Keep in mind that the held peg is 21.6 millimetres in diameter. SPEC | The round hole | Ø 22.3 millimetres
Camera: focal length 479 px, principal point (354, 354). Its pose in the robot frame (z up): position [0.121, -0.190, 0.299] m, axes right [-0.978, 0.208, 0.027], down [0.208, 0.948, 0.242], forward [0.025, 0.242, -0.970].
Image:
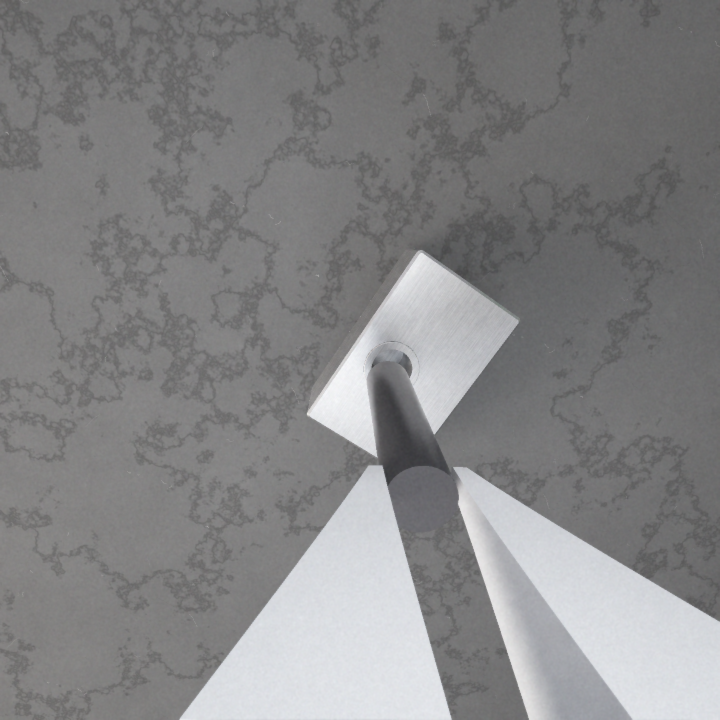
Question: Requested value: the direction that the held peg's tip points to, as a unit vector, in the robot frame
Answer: [-0.01, -0.01, -1.00]
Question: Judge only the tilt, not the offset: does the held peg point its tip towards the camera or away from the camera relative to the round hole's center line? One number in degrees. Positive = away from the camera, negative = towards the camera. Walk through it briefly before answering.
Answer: If it were straight, the held peg would be seen about 18° from end-on
It's seen about 19° from end-on
Its rear end leans 19 - 18 = 1° away from the camera, so its tip points towards the camera
So: -1
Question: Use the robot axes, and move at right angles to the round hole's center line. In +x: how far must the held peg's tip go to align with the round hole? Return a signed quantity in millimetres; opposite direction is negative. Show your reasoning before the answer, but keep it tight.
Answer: Move right ≈ 4.2 mm, along [-0.99, -0.12, 0.00]
Move away from the camera ≈ -0.1 mm, along [-0.12, 0.99, 0.00]
x: 4.2 × -0.99 + -0.1 × -0.12 = -4.1 mm
So: -4.1
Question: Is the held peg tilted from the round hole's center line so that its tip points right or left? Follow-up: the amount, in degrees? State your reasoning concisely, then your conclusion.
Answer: Tip at (387, 381)
50 mm back along its center line: (398, 419)
If it were straight, that would be at (399, 418)
The difference has a component of 1.0 px left
At about 2.46 px/mm, that's 1.0 / 2.46 = 0.4 mm
Its rear end leans asin(0.4 / 50) = 0° that way
So: 0 deg
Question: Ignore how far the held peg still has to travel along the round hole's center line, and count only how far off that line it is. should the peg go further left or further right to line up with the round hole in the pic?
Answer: further right
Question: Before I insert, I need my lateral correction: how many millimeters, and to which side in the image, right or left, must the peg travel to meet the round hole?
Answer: 4.2 mm, right
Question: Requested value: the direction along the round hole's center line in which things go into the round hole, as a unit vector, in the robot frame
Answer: [0.00, 0.00, -1.00]
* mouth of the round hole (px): (391, 369)
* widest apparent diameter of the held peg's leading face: 42 px
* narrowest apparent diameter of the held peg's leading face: 40 px
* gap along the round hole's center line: 17.6 mm
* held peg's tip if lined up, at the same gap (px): (395, 378)
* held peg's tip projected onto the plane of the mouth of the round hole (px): (384, 371)
